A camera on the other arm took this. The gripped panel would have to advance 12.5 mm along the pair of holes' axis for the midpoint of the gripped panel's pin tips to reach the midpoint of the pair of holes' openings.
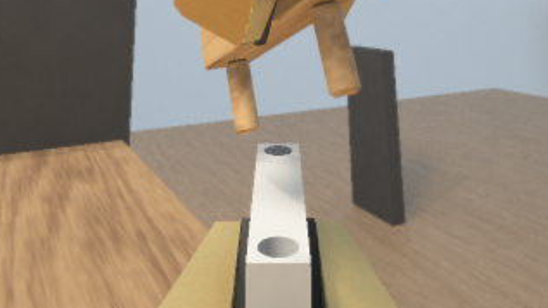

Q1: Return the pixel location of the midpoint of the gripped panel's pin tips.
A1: (290, 116)
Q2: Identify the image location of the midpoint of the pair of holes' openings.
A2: (278, 189)
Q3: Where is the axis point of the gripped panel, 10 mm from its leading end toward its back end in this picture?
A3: (279, 59)
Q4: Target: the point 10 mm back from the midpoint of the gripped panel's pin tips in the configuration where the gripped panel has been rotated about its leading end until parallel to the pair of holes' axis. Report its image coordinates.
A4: (290, 58)
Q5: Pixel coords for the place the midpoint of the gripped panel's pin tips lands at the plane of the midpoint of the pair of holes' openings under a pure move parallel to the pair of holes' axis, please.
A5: (290, 192)
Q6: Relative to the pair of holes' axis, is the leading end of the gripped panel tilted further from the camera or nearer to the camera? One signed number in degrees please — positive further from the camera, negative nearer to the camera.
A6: -19.0
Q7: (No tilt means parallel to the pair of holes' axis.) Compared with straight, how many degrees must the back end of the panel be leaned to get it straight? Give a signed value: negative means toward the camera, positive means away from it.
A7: -19.0°
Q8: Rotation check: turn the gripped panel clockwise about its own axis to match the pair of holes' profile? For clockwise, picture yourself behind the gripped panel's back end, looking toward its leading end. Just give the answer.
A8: Yes
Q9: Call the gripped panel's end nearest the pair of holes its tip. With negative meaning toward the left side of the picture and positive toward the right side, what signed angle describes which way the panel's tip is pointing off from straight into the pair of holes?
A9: +11.7°
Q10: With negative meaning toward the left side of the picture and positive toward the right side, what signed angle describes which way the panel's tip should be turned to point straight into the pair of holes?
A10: -11.7°
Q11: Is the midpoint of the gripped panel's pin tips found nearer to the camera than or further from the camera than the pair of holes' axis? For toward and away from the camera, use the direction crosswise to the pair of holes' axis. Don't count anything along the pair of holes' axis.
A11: Nearer
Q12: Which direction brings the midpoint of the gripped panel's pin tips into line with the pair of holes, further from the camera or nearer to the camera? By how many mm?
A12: 1.2 mm further
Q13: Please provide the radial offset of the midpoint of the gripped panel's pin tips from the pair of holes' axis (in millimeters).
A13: 2.5
